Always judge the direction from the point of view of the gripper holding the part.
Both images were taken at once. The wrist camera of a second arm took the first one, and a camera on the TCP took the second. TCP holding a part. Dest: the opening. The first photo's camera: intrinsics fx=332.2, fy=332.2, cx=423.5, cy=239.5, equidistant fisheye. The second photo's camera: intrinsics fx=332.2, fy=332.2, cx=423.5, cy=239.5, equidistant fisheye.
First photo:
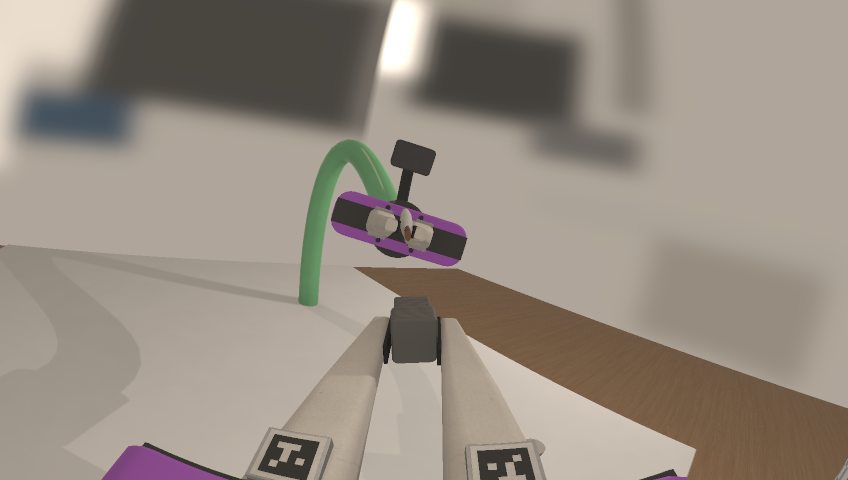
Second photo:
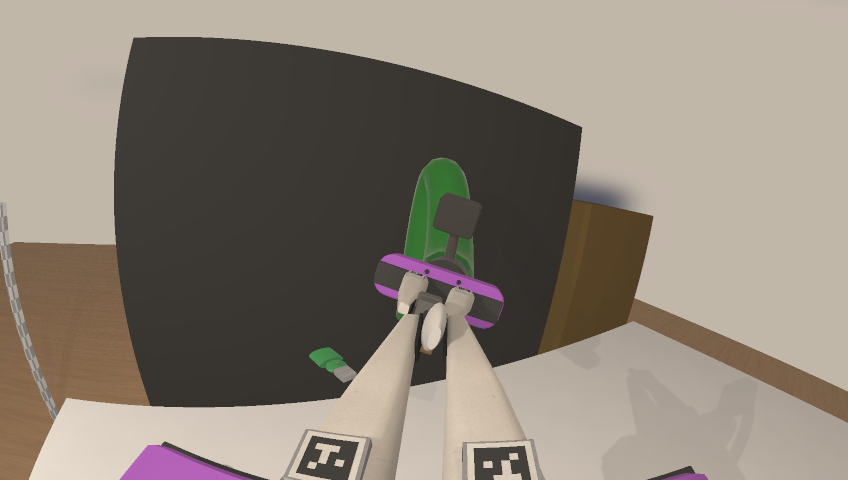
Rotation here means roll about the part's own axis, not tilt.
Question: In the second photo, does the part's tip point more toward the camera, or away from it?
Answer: Away
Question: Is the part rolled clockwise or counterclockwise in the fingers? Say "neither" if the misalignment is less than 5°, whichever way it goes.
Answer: Clockwise
